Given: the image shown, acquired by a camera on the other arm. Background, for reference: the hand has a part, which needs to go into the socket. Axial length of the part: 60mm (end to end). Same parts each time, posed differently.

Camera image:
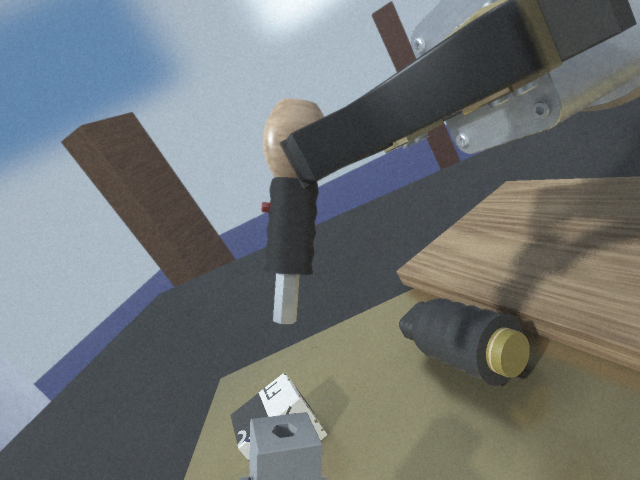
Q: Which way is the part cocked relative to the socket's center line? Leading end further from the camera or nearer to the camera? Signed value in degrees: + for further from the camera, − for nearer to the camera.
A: -4
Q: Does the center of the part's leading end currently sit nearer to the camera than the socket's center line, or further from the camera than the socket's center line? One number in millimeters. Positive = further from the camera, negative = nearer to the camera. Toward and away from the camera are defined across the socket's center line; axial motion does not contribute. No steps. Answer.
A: 4
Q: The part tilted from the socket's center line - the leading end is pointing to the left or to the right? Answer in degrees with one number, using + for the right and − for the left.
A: -3
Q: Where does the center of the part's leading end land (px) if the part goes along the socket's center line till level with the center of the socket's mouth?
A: [282, 421]
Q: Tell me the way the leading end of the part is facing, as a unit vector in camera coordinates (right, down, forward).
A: [-0.07, 1.00, 0.01]

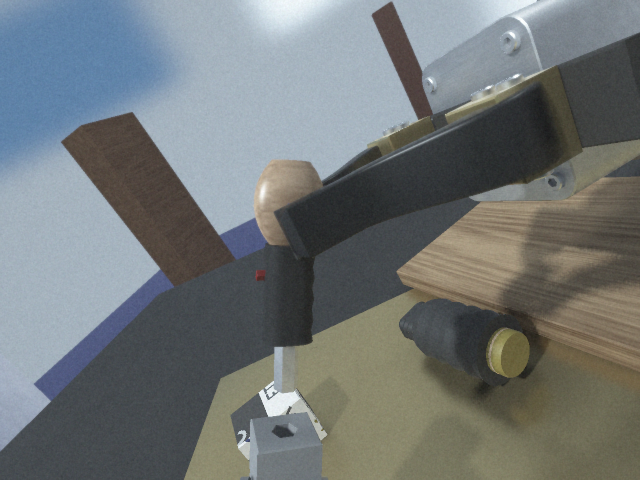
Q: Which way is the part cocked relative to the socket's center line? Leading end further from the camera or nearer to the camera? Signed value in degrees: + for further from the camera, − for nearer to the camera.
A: 0
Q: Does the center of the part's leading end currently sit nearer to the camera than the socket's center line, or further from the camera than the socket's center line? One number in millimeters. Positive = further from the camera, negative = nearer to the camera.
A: 0
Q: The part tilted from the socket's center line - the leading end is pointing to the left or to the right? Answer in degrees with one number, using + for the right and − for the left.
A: 0
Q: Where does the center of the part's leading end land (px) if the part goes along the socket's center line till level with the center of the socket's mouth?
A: [284, 430]
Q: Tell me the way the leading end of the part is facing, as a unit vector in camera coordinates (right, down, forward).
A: [-0.03, 1.00, 0.08]

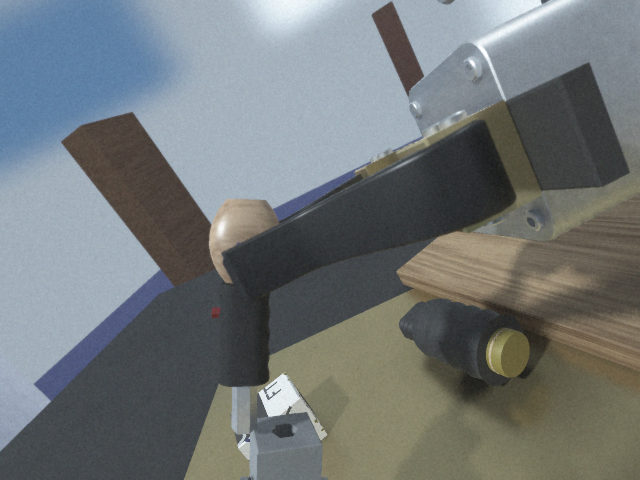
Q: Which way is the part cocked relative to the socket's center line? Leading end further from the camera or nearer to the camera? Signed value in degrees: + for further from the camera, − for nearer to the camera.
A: -3
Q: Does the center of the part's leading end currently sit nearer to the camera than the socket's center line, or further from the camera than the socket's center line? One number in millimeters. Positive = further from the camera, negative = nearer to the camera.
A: -1
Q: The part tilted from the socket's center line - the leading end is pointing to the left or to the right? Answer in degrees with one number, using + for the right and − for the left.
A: 0
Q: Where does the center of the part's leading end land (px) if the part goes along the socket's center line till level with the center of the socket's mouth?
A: [244, 435]
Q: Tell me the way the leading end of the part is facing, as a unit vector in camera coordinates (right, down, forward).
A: [-0.02, 1.00, 0.03]

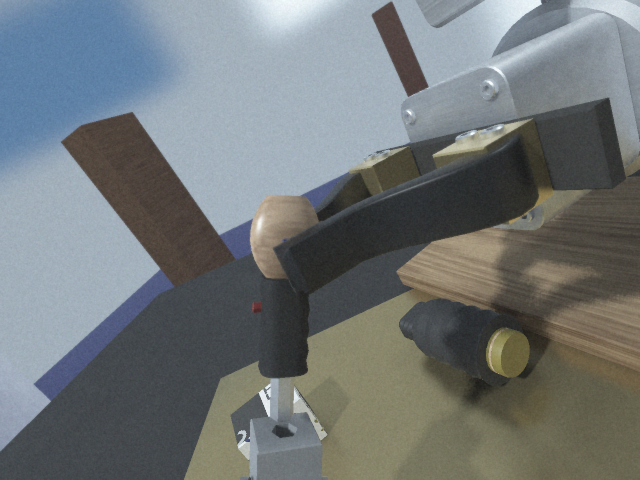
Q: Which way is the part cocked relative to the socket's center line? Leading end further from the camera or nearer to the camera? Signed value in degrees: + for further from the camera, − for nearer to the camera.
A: 0
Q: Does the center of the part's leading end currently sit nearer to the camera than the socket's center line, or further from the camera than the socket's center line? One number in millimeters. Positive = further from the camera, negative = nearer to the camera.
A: 2
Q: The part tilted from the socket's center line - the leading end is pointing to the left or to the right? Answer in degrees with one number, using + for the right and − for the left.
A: 0
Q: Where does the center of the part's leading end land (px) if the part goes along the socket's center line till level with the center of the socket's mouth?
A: [281, 427]
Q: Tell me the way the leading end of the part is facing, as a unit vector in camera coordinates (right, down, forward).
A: [-0.03, 1.00, 0.08]

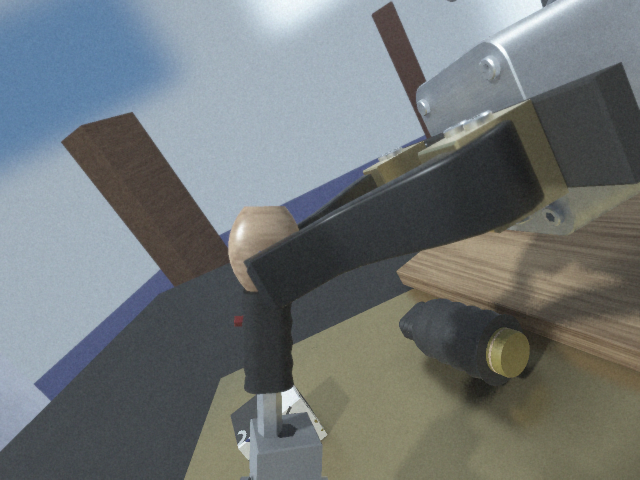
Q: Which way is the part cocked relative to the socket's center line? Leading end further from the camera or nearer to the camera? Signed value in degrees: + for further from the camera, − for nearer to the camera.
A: 0
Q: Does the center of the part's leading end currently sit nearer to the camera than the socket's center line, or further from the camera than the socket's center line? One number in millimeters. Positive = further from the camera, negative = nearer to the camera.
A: -1
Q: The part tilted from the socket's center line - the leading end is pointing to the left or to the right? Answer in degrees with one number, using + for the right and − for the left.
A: 2
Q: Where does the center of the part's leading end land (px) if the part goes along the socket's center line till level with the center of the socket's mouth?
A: [270, 432]
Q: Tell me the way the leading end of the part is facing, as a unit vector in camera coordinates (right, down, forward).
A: [0.01, 1.00, 0.09]

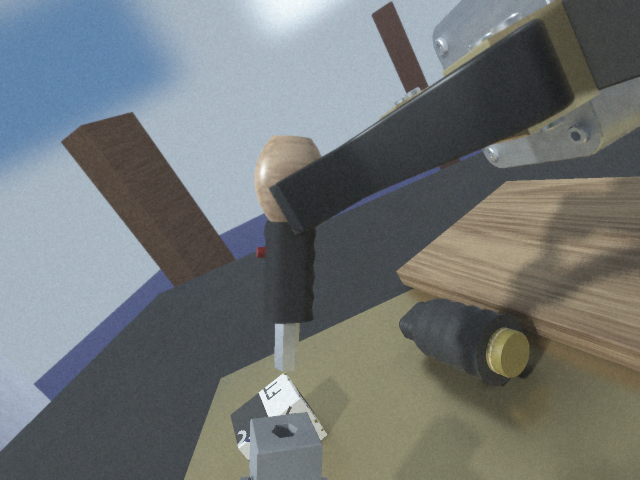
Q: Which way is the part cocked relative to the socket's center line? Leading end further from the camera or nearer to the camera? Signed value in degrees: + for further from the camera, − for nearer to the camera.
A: 0
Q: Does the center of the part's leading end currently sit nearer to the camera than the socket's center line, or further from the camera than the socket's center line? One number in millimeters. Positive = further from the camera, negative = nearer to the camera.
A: 0
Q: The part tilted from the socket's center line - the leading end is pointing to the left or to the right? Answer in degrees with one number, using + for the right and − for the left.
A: 0
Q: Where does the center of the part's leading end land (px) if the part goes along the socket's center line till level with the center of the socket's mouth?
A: [284, 430]
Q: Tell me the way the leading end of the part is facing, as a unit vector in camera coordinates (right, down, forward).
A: [-0.03, 1.00, 0.08]

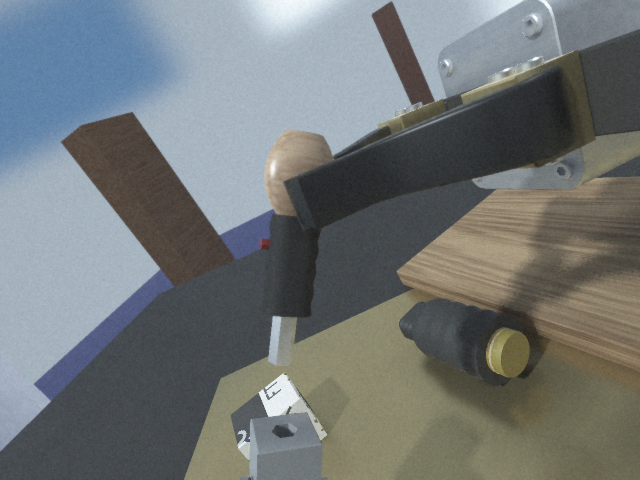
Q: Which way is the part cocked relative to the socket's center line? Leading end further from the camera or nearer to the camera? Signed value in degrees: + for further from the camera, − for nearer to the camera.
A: -1
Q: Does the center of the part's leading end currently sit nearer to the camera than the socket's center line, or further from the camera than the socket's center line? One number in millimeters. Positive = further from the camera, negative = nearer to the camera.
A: 0
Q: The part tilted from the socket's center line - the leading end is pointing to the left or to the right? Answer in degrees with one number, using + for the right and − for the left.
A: -5
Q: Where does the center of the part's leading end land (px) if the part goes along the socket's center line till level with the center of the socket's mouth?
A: [278, 431]
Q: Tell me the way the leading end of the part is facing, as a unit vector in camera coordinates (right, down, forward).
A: [-0.11, 0.99, 0.05]
